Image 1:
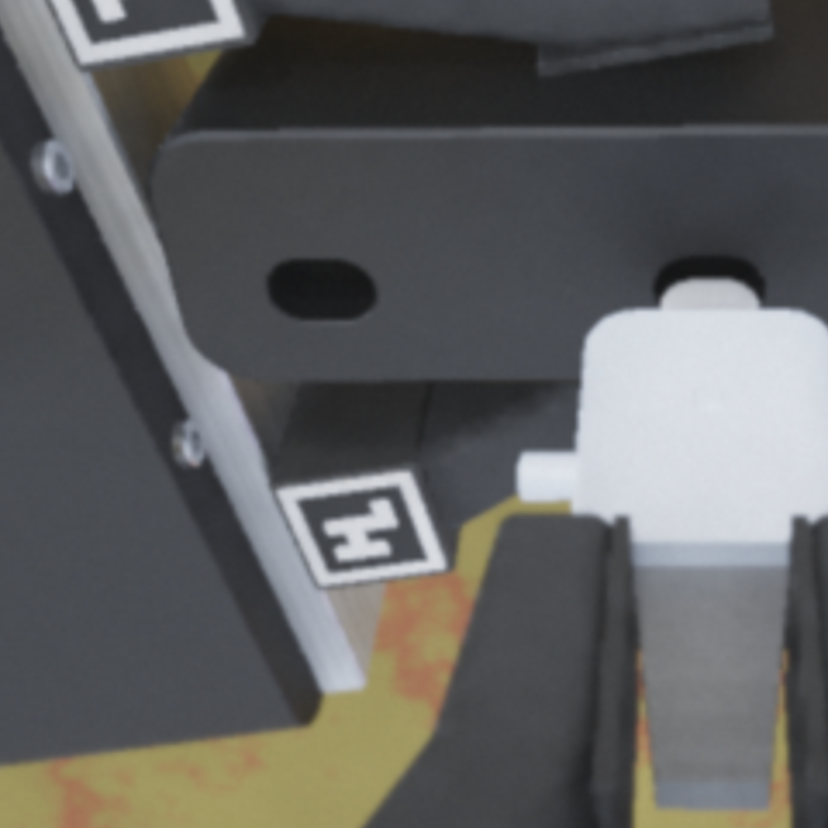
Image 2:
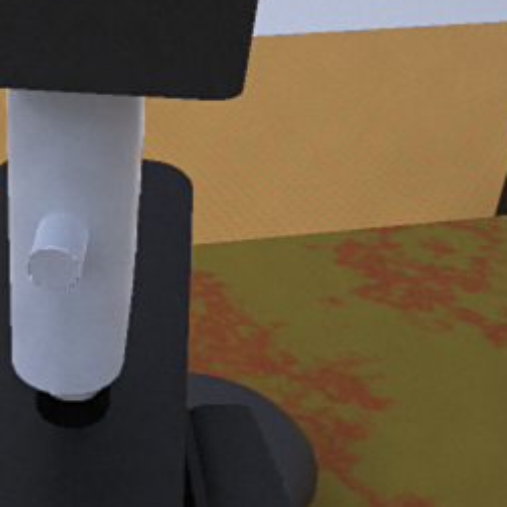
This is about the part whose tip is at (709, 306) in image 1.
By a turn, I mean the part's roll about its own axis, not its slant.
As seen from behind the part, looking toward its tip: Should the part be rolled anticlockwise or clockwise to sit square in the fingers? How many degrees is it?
0°
